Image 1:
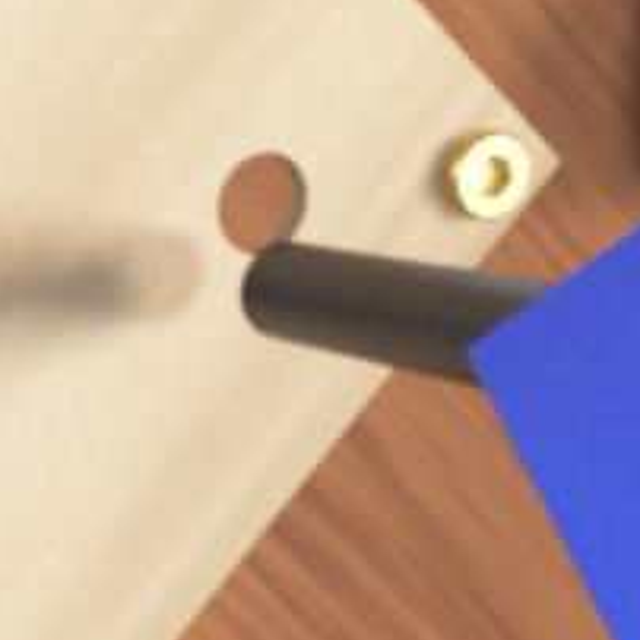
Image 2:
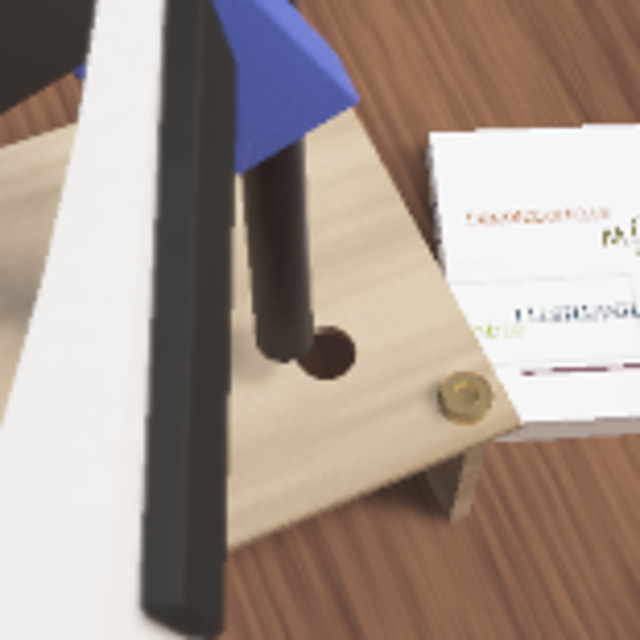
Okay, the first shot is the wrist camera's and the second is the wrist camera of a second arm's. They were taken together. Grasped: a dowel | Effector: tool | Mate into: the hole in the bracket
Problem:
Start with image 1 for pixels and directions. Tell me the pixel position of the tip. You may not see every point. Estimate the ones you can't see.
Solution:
(285, 290)
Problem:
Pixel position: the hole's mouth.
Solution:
(262, 203)
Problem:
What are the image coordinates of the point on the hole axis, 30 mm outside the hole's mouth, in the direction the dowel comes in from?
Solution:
(523, 268)
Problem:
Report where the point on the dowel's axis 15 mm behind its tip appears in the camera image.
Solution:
(396, 312)
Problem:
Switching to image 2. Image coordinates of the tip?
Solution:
(284, 338)
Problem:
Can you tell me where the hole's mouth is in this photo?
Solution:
(325, 352)
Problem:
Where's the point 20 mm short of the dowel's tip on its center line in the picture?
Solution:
(277, 238)
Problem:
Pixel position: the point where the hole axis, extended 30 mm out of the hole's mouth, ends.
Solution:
(333, 230)
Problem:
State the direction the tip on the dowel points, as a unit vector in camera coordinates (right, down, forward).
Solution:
[-0.04, 0.63, 0.77]
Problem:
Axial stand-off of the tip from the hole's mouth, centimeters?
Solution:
0.93 cm
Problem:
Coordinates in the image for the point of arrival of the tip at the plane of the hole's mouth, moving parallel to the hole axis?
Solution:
(284, 372)
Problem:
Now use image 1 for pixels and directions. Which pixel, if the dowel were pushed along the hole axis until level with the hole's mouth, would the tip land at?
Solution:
(215, 269)
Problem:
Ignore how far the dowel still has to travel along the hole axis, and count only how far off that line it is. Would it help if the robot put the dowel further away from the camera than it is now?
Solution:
Yes
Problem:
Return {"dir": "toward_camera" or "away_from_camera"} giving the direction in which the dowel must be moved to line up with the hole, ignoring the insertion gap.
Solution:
{"dir": "away_from_camera"}
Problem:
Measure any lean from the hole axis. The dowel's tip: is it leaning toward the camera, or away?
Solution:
away
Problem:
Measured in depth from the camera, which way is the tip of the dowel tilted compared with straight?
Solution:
Away from the camera
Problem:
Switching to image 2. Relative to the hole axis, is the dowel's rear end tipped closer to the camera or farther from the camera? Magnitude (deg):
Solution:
6° farther
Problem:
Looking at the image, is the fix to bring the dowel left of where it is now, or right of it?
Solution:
The fix is to bring it right.
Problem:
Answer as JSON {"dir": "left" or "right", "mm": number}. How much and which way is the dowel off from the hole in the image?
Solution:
{"dir": "left", "mm": 5.1}
